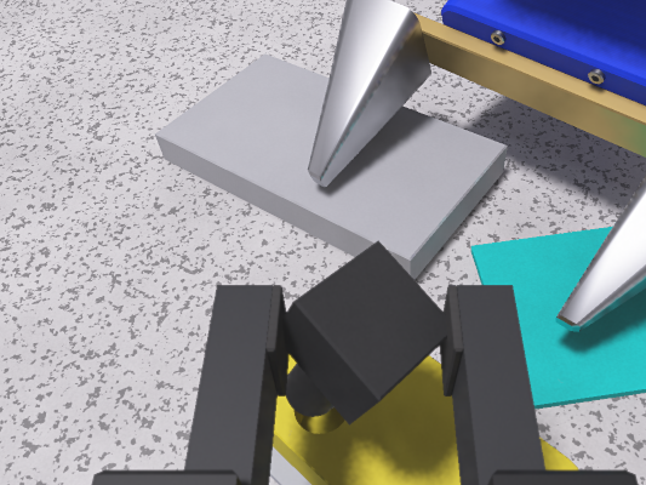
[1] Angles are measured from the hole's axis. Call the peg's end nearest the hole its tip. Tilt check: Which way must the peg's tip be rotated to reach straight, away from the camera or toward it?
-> The tip must be rotated 16° toward the camera.

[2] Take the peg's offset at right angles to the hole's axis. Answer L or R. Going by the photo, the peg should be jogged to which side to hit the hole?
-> R

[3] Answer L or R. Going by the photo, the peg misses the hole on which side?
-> L

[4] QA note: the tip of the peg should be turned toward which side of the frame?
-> Right
